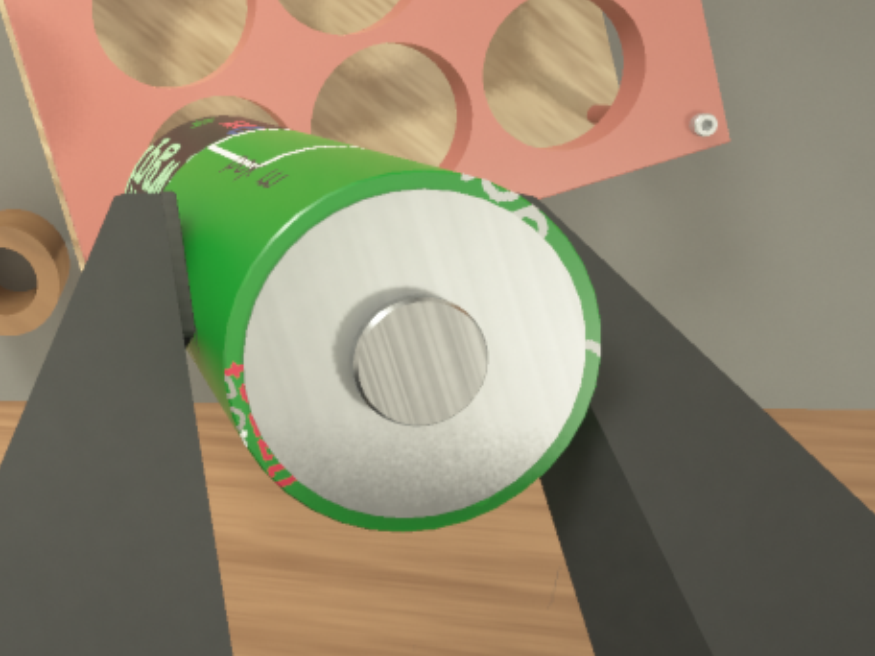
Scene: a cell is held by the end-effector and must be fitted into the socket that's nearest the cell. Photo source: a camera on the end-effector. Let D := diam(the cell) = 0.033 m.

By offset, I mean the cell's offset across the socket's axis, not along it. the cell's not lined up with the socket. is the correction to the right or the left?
to the right
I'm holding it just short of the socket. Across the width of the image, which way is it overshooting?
To the left.
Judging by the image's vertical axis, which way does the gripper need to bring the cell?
Up
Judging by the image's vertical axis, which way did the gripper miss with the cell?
Down
